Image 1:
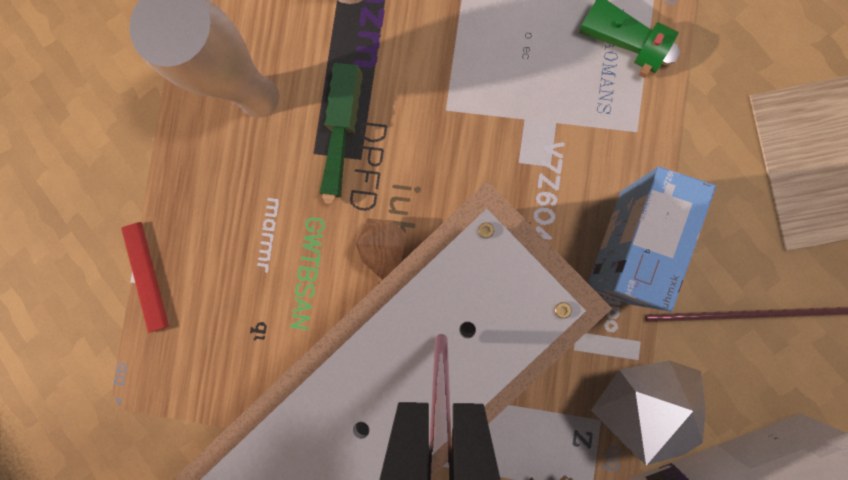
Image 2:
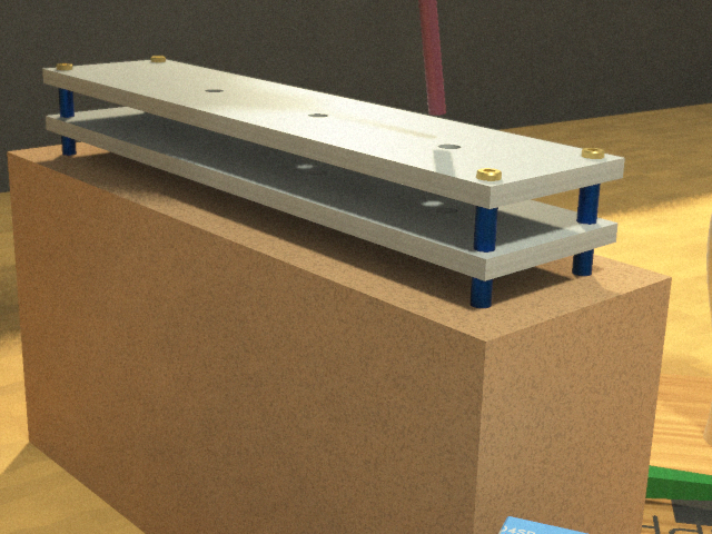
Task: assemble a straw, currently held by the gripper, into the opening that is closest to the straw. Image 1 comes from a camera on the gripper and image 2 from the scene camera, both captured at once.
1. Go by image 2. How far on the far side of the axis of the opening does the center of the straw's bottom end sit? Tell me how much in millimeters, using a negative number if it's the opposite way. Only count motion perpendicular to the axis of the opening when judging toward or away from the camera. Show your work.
Tip at [437, 113], opening at [449, 146]
Gap along the axis ≈ 6.8 mm
Pushed straight in, it lands at [436, 139]
Its miss has a component of 6.7 px away from the camera
Scale that way ≈ 0.8 px/mm
Offset = 6.7 / 0.8 = 8.4 mm
Answer: +8.4
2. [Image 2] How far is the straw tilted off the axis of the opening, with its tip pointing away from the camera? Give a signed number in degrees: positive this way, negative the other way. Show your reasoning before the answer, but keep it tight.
If it were straight, the straw would be seen about 80° from end-on
It's seen about 76° from end-on
Its tail end leans 80 - 76 = 4° toward the camera, so its tip points away from the camera
Answer: +4
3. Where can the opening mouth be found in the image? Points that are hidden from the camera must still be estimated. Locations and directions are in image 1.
[467, 330]
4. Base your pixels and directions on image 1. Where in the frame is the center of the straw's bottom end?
[441, 340]
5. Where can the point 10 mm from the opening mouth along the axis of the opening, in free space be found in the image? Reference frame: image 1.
[466, 332]
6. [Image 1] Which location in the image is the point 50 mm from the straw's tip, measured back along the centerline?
[441, 386]
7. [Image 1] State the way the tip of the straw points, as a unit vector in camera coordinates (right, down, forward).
[0.03, -0.07, 1.00]
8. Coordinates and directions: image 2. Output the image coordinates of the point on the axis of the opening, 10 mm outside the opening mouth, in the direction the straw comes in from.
[451, 106]
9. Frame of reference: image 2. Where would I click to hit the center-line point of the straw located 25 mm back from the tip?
[428, 14]
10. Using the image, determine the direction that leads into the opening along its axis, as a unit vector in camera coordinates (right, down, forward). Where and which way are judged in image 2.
[-0.03, 0.95, 0.31]
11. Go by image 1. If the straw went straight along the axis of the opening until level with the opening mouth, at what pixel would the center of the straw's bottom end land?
[442, 338]
